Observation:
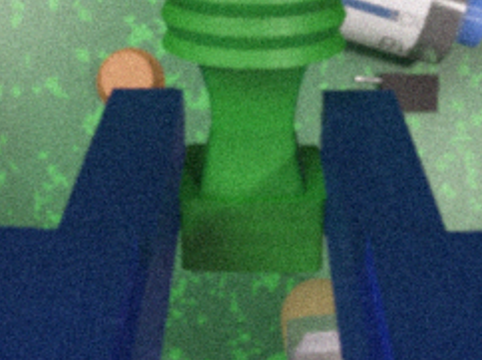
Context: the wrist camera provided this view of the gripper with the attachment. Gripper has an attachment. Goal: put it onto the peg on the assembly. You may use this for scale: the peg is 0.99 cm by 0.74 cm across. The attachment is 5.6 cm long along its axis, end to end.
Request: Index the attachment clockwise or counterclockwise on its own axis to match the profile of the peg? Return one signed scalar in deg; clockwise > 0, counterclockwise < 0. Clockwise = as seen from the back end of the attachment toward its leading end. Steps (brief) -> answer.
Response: Across its leading end, its midline runs from x=185, y=240 to x=318, y=240
Matched to the peg, that would run from x=185, y=243 to x=318, y=237
So it's rolled about 5° clockwise
=> -5

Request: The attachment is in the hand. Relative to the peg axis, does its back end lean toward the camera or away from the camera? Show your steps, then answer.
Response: If it were straight, the attachment would be seen about 57° from end-on
It's seen about 56° from end-on
Its back end leans 57 - 56 = 1° toward the camera, so its leading end points away from the camera
=> toward

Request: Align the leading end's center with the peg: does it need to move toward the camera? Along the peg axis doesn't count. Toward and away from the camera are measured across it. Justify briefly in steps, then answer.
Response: Leading end at x=252, y=240, peg at x=327, y=322
Gap along the axis ≈ 11.6 mm
Pushed straight on, it lands at x=254, y=313
Its miss has a component of 10.5 px away from the camera
Scale that way ≈ 4.62 px/mm
Offset = 10.5 / 4.62 = 2.3 mm
=> yes

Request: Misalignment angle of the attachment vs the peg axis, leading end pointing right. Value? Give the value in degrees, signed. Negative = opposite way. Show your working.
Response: Leading end at x=252, y=240
30 mm back along its center line: x=253, y=13
If it were straight, that would be at x=243, y=11
The difference has a component of 10.2 px right
At about 9.03 px/mm, that's 10.2 / 9.03 = 1.1 mm
Its back end leans asin(1.1 / 30) = 2° that way, so its leading end points left
=> -2
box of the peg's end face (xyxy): [301, 312, 354, 333]
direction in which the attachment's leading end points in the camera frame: [-0.01, 0.94, 0.34]
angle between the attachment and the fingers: 90 degrees
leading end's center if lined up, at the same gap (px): x=329, y=249
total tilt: 3 degrees
